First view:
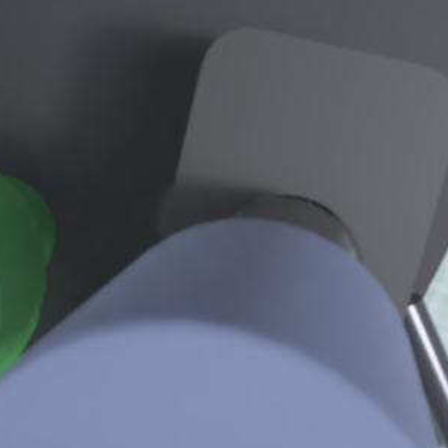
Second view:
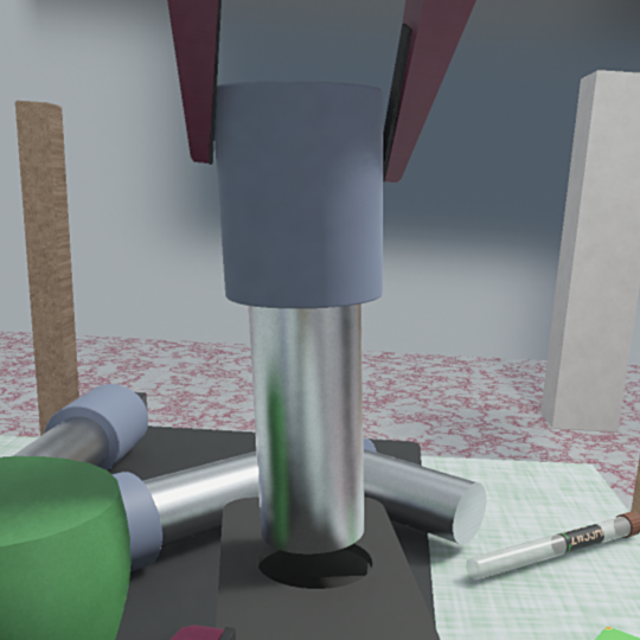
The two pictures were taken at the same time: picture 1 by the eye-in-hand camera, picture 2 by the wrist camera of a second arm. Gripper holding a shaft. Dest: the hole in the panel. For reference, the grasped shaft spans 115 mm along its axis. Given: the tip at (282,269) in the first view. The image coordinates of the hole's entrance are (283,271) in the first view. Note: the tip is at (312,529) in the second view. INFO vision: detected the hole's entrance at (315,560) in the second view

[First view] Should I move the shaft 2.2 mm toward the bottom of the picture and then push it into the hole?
No. Tilt the shaft's tail end 4° right, pivoting on its tip. Then make that move, and slide it straight in.

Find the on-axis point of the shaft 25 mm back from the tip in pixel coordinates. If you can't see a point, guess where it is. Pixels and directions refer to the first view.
(273,299)

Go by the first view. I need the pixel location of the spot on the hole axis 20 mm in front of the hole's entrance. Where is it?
(283,293)

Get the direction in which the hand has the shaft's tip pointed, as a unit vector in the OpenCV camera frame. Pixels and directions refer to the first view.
[0.20, -0.12, 0.97]

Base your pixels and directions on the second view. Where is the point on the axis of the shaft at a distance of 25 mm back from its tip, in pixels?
(310,447)

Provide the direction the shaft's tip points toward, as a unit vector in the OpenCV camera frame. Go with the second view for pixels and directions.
[0.00, 0.95, 0.32]

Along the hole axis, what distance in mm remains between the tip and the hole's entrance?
8.7 mm

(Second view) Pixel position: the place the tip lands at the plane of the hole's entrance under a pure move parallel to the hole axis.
(312,557)

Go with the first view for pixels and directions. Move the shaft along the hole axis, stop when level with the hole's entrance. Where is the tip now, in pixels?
(282,261)

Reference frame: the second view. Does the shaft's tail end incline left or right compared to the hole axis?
left

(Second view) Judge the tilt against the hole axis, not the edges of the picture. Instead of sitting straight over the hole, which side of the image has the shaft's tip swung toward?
Right
